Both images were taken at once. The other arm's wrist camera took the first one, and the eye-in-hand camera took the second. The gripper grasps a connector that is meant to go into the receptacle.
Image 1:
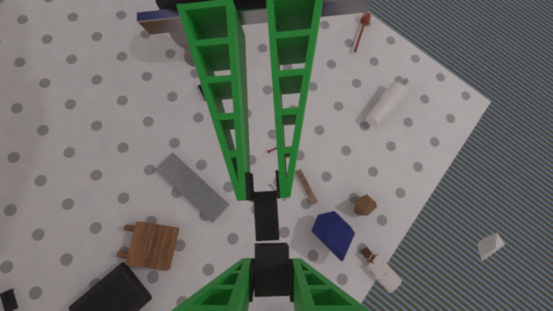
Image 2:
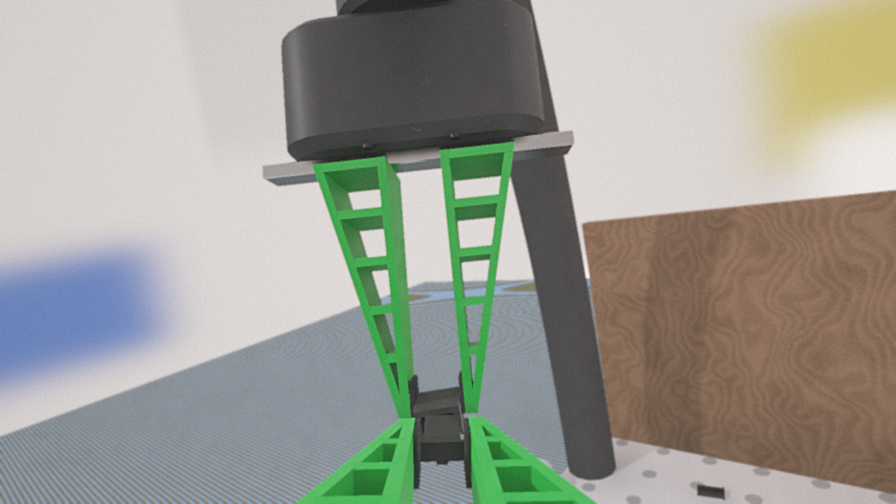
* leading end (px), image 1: [267, 239]
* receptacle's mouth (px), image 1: [271, 244]
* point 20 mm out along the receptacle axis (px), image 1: [271, 205]
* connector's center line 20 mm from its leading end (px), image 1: [265, 200]
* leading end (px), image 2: [441, 422]
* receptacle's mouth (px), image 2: [437, 423]
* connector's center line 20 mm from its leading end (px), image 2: [442, 445]
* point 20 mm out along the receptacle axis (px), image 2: [433, 446]
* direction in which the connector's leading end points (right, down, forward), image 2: [-0.02, -0.01, 1.00]
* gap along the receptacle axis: 3 mm
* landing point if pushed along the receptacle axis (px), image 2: [442, 419]
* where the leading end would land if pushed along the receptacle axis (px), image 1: [267, 245]

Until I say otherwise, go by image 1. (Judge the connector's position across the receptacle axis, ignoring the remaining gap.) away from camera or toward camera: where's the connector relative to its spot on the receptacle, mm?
toward camera, 1 mm

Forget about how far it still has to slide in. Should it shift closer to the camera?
No

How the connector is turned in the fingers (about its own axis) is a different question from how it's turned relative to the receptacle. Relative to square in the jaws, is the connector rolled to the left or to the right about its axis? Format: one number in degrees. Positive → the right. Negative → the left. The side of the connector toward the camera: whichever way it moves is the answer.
0

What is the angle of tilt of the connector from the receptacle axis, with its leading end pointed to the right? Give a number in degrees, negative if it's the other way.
4

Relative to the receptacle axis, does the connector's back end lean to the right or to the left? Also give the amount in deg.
left, 4°

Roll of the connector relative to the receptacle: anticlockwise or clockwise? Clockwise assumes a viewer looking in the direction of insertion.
clockwise

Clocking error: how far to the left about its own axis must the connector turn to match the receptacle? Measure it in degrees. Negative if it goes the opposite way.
-9

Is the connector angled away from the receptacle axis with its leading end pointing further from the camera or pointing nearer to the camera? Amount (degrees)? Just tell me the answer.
0°
